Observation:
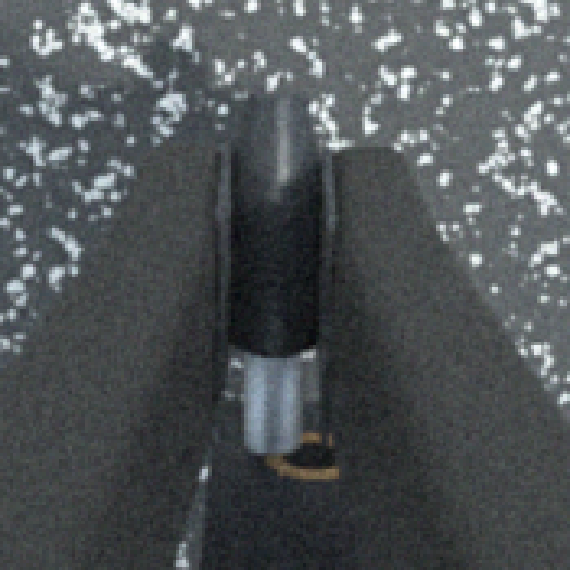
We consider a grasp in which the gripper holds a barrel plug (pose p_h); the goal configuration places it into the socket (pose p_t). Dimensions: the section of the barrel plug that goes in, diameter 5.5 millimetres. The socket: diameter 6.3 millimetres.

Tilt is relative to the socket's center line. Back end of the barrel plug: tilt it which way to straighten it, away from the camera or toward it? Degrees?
Toward the camera, 6°
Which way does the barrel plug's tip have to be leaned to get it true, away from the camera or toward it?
Away
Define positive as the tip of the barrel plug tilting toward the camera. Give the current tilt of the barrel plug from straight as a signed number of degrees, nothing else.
6
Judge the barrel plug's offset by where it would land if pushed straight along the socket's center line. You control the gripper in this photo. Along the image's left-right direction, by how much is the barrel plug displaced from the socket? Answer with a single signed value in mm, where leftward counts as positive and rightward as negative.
+4.1 mm
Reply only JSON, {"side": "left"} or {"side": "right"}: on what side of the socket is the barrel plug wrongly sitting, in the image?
{"side": "left"}
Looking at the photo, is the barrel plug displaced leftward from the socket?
Yes
